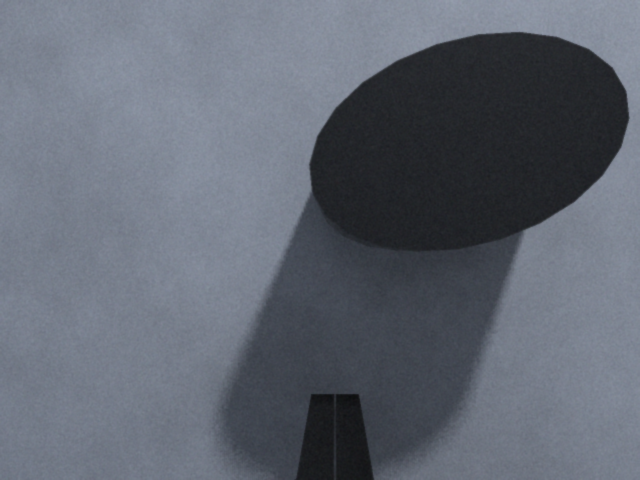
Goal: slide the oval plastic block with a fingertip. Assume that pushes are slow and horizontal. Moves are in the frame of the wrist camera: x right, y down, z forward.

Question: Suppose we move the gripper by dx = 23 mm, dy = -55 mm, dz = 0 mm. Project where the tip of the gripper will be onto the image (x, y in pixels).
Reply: (422, 206)

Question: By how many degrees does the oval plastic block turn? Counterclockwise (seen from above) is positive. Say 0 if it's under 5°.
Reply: 0
